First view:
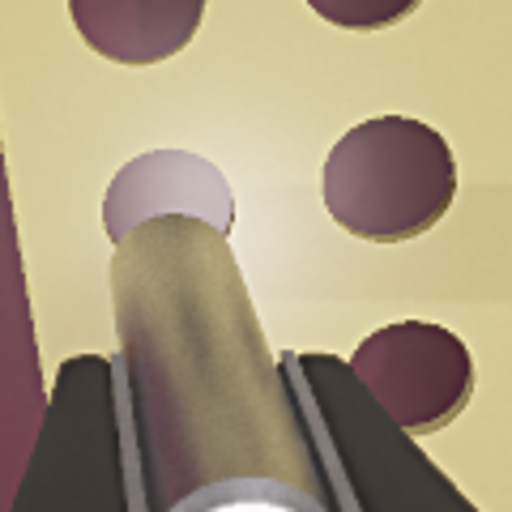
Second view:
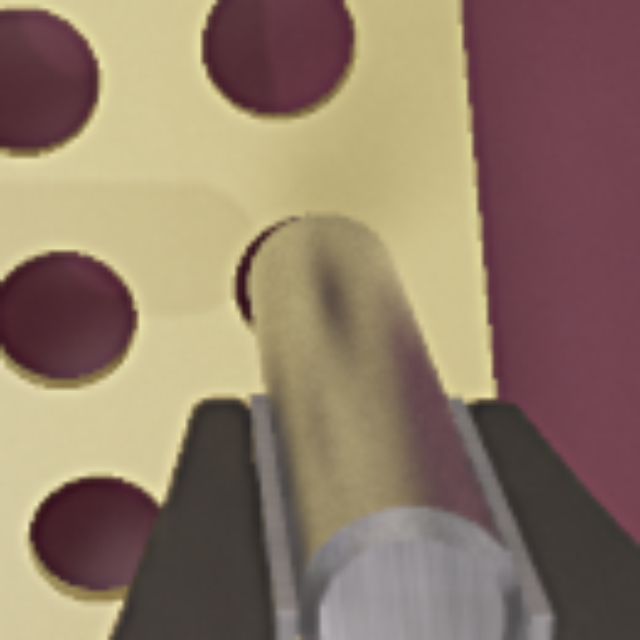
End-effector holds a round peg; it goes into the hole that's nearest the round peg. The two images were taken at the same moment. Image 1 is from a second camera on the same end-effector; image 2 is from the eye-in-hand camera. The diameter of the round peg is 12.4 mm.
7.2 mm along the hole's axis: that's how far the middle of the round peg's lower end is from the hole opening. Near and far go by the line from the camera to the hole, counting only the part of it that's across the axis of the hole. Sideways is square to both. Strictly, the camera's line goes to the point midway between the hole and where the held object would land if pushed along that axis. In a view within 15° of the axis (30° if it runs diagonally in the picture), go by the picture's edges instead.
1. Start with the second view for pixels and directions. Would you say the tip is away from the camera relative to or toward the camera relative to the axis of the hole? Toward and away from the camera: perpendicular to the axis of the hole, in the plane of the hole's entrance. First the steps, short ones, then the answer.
The second view: tip at (321, 278), hole at (308, 286)
The first view: tip at (171, 269), hole at (168, 211)
Let g be the gap along the axis, d the offset away from the second view's camera, and s the offset to the right in the second view
s ≈ 1.3 mm
In the second view it looks -0.3 mm out along the axis: 0.38 g + 0.93 d - 0.01 s = -0.3
In the first view it looks 5.6 mm out along the axis: 0.34 g - 0.92 d + 0.18 s = 5.6
Solving: g = 7.1 mm, d = -3.2 mm
Answer: Toward

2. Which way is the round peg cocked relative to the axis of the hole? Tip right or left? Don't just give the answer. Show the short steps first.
Tip at (321, 278)
50 mm back along its center line: (407, 605)
If it were straight, that would be at (442, 604)
The difference has a component of 33.5 px left
At about 18.32 px/mm, that's 33.5 / 18.32 = 1.8 mm
Its back end leans asin(1.8 / 50) = 2° that way, so its tip points right
Answer: Right
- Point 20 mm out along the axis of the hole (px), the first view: (180, 286)
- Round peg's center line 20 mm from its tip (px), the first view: (193, 357)
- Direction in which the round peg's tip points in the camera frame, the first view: [0.02, -0.28, 0.96]
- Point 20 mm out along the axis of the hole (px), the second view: (341, 379)
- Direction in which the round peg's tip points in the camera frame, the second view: [0.02, -0.28, 0.96]
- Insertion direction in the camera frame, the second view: [-0.02, -0.27, 0.96]
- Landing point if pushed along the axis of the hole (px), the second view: (310, 249)
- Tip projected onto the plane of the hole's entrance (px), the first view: (167, 243)

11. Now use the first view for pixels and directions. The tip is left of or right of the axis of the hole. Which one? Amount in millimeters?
Left, 0.6 mm

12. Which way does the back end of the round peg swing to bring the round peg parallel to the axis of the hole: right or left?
Left

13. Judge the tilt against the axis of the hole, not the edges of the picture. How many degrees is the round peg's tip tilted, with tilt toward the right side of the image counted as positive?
-2°
